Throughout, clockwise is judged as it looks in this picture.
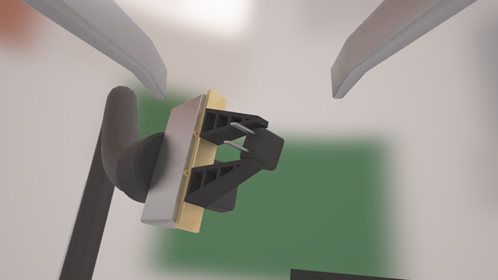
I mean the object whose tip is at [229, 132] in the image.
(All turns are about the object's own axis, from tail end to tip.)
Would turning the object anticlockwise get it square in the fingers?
Yes
